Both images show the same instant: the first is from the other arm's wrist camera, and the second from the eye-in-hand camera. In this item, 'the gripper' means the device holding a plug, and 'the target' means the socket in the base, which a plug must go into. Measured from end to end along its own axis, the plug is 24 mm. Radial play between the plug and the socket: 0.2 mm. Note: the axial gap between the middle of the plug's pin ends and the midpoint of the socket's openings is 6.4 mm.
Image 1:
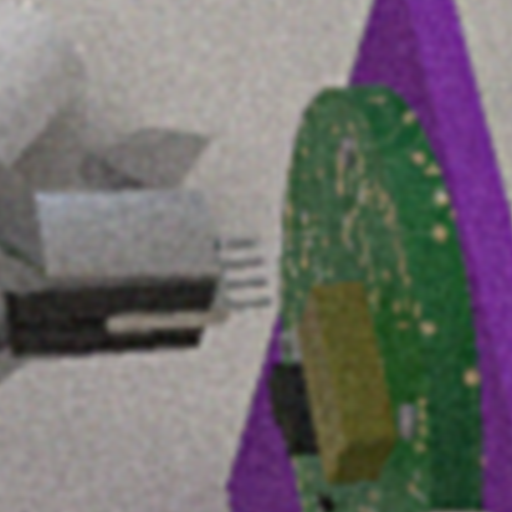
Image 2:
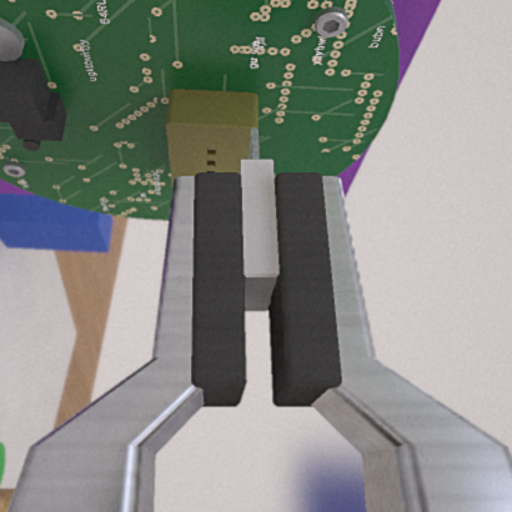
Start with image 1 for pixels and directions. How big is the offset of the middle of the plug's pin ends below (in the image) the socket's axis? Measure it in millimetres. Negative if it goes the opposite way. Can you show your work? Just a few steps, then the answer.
Tip at (264, 271), socket at (319, 384)
Gap along the axis ≈ 6.4 mm
Pushed straight in, it lands at (307, 268)
Its miss has a component of 116.1 px toward the top of the picture
Scale that way ≈ 6.79 px/mm
Offset = 116.1 / 6.79 = 17.1 mm
Answer: -17.1
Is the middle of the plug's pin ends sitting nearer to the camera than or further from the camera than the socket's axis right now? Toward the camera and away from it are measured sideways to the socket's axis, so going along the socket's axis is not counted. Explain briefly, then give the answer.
Image 1: tip at (264, 271), socket at (319, 384)
Image 2: tip at (251, 150), socket at (210, 168)
Let g be the gap along the axis, d the offset away from image 1's camera, and s the offset downward in image 1
s ≈ -17.1 mm
In image 1 it looks 6.5 mm out along the axis: 0.98 g + 0.22 d + 0.01 s = 6.5
In image 2 it looks 6.3 mm across the axis (right is positive): -0.89 d - 0.45 s = 6.3
Solving: g = 6.5 mm, d = 1.6 mm
Answer: Further
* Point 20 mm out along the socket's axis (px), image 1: (183, 394)
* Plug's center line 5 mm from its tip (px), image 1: (231, 273)
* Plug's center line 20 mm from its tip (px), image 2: (256, 268)
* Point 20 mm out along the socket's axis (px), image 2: (205, 266)
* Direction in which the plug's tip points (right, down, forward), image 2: [0.00, -0.91, 0.41]
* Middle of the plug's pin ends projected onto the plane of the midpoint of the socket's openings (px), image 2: (252, 117)
